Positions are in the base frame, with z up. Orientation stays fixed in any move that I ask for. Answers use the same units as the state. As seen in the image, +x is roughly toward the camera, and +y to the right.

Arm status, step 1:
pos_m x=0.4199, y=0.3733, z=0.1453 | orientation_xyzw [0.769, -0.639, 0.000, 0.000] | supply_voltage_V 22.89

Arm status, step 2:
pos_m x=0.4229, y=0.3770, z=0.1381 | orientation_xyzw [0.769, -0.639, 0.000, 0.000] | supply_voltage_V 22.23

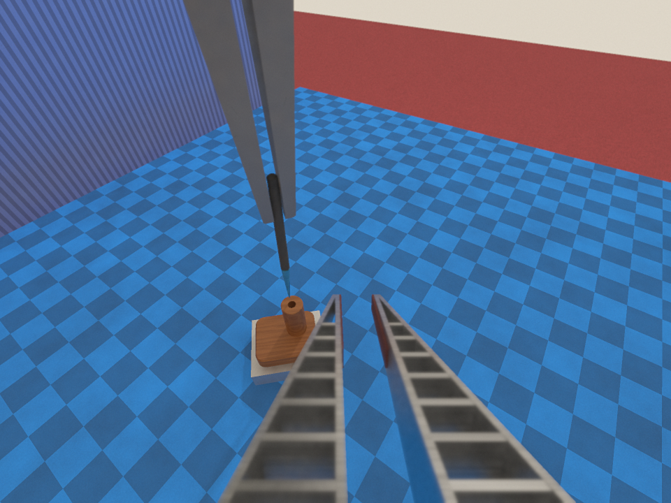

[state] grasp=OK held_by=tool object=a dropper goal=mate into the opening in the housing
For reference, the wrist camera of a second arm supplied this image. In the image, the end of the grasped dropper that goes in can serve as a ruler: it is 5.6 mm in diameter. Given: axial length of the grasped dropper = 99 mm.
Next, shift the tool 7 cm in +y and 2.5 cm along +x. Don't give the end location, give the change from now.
x=0.0250, y=0.0700, z=0.0000
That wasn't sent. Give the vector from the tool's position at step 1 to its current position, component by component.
x=0.0030, y=0.0037, z=-0.0072
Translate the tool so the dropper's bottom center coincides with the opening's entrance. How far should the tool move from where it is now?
x=0.0034, y=0.0009, z=-0.0048
